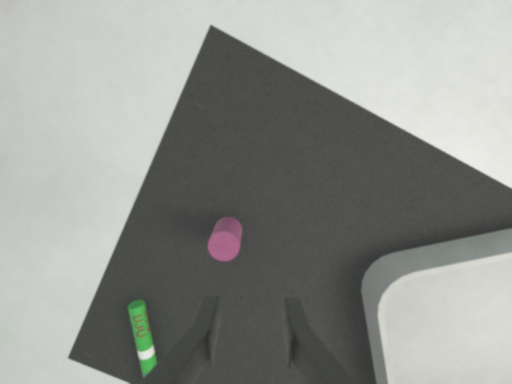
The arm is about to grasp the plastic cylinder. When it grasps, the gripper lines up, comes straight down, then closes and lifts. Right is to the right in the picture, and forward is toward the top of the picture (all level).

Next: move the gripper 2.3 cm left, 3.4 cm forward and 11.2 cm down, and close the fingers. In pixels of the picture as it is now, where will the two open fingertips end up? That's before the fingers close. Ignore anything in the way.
(209, 205) and (248, 205)

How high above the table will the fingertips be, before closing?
1.5 cm

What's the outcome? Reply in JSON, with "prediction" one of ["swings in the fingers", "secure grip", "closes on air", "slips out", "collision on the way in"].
{"prediction": "closes on air"}

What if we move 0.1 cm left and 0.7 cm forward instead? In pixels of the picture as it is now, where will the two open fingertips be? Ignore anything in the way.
(219, 298) and (281, 299)

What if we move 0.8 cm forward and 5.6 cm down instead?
(229, 255) and (276, 256)
